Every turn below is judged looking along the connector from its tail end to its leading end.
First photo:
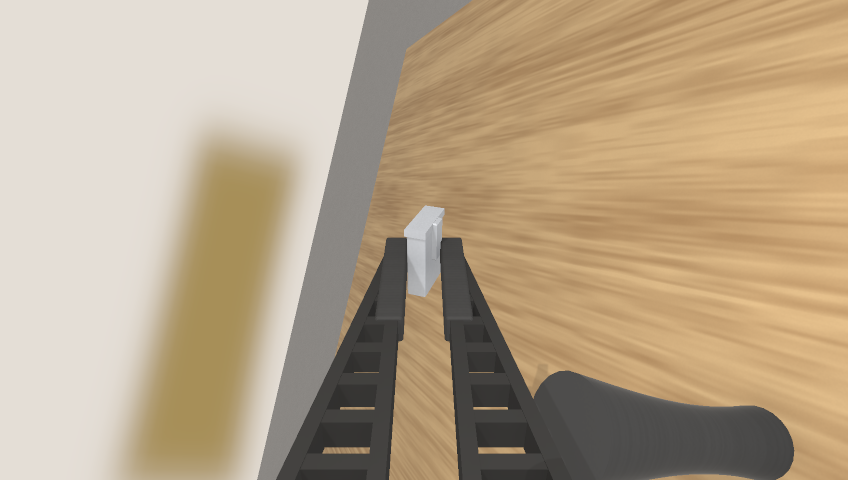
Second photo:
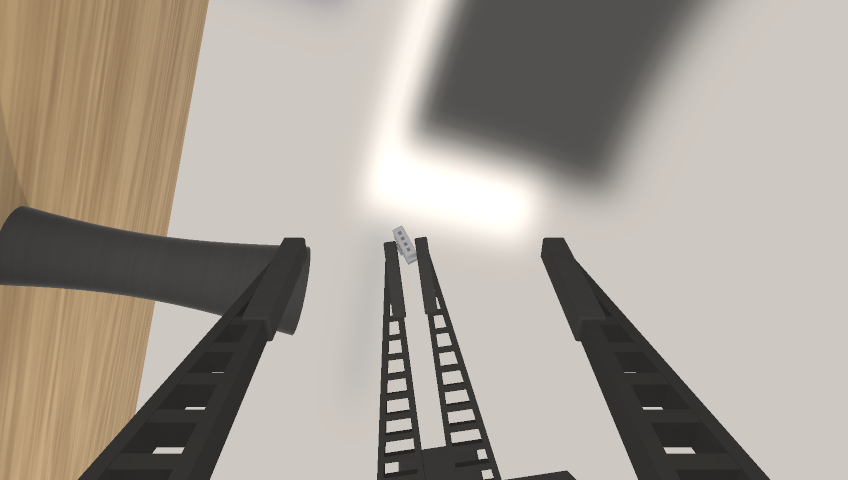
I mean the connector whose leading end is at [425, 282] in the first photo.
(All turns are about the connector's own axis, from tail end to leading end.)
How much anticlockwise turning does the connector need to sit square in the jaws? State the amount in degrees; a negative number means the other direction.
+20
